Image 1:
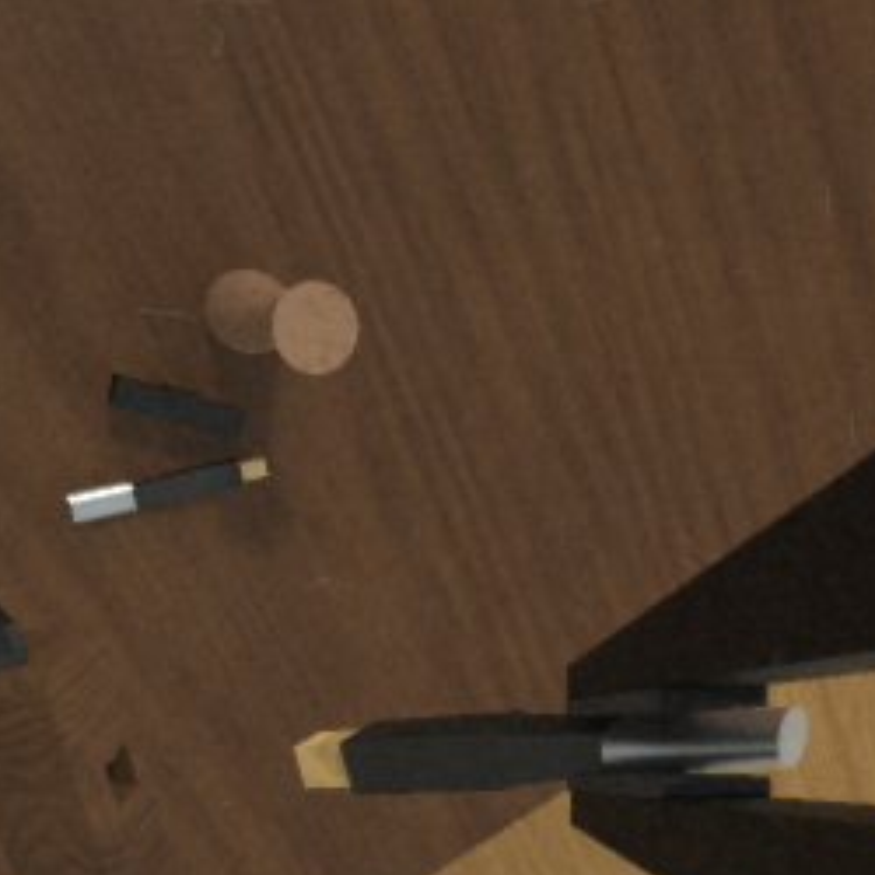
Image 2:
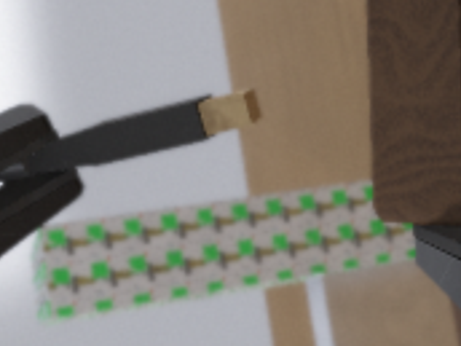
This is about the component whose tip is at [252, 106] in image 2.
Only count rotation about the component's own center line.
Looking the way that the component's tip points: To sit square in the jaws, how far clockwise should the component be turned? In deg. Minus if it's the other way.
20
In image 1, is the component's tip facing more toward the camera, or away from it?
Away
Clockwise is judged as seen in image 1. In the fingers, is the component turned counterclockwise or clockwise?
Counterclockwise
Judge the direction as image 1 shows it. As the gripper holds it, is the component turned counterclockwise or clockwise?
Counterclockwise
